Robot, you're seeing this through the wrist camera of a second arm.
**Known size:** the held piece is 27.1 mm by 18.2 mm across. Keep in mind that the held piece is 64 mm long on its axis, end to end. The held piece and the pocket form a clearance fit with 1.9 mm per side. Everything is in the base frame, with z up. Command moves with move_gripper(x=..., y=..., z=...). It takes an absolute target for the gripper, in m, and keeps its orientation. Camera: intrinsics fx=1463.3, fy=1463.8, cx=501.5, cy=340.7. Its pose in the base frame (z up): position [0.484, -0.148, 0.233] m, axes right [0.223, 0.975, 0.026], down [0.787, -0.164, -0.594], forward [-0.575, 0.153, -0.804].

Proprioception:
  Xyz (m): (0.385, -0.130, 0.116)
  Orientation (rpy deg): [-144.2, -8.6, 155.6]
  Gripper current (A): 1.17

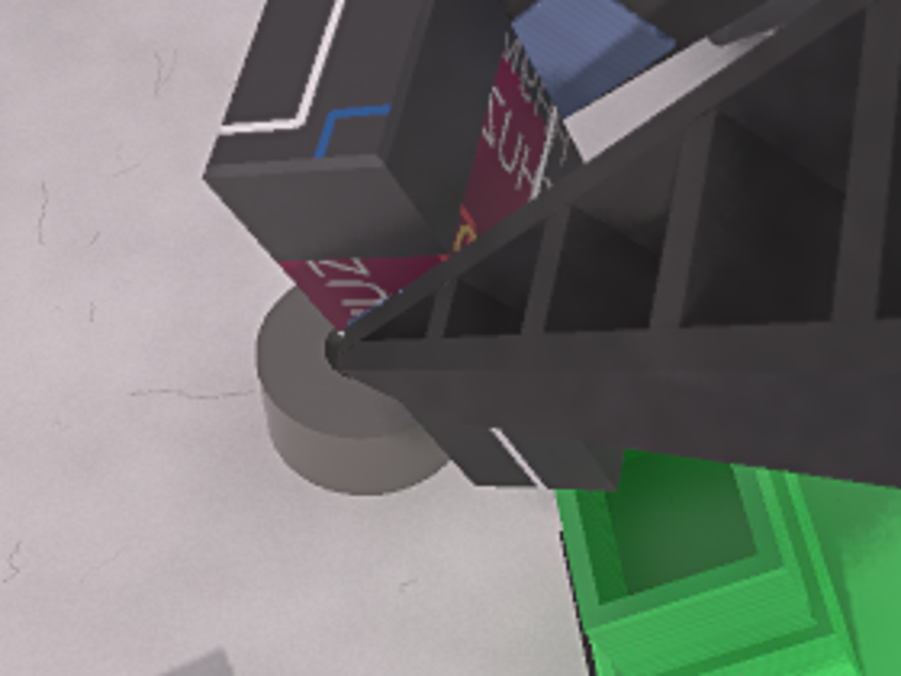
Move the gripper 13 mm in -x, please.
move_gripper(x=0.372, y=-0.130, z=0.116)

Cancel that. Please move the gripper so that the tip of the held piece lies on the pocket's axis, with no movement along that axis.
move_gripper(x=0.385, y=-0.127, z=0.117)
